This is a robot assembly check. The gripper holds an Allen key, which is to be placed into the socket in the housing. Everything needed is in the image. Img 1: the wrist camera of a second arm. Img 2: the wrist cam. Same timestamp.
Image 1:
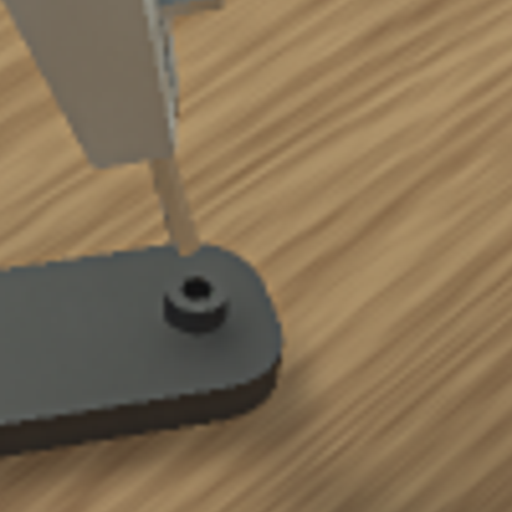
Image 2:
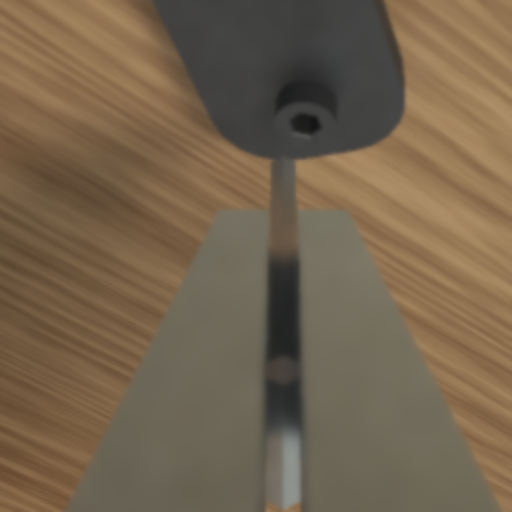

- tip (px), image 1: (187, 248)
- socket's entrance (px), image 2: (304, 125)
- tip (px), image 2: (283, 167)
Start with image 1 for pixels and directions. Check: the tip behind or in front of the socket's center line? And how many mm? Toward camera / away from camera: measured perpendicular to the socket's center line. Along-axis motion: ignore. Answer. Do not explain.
in front, 2.0 mm
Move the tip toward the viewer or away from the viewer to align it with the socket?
away
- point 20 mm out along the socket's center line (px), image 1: (206, 165)
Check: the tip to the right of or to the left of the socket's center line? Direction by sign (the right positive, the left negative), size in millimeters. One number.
-1.5
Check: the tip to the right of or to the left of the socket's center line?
left
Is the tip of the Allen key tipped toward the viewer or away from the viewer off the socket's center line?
toward
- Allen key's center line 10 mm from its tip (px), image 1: (168, 182)
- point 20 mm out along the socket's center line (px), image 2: (291, 261)
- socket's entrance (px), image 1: (196, 288)
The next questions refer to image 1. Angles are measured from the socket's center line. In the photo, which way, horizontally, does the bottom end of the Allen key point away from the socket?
Right
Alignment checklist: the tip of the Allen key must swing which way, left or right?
left
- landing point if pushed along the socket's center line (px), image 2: (289, 115)
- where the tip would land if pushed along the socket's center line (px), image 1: (183, 299)
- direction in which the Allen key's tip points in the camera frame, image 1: [0.26, 0.73, 0.63]
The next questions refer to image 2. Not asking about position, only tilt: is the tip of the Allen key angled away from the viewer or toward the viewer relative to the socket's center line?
away
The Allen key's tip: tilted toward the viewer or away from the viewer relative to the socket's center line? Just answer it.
away
